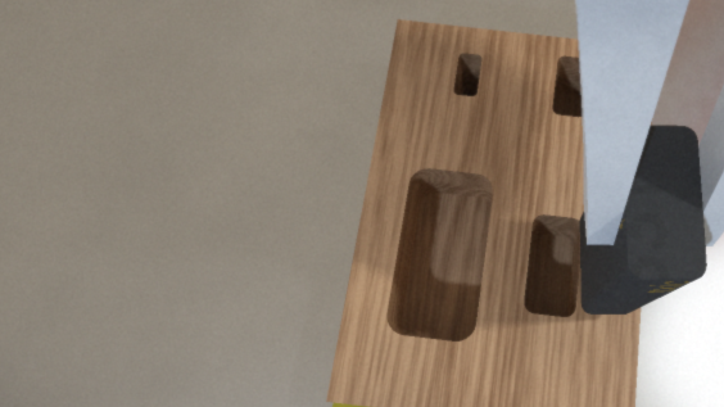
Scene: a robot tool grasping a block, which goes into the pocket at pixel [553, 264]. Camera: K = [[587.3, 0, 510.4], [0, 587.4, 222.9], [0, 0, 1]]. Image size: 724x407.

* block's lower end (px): (605,262)
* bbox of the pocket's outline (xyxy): [522, 213, 583, 318]
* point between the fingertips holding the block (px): (644,224)
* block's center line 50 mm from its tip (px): (649,215)
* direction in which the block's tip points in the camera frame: [-0.01, 0.25, 0.97]
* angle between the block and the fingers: 20 deg
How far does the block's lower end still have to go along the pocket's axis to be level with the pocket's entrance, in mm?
Hard to tell when looking along the axis: about 2 to 20 mm. A look from the side would settle it.
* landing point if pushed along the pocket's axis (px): (599,269)
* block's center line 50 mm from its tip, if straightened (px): (649,215)
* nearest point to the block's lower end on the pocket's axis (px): (557,257)
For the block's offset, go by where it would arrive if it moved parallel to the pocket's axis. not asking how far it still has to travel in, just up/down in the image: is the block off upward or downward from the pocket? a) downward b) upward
a
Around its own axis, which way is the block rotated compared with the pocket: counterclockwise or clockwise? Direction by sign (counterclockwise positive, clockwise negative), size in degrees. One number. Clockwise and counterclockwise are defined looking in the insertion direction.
+6
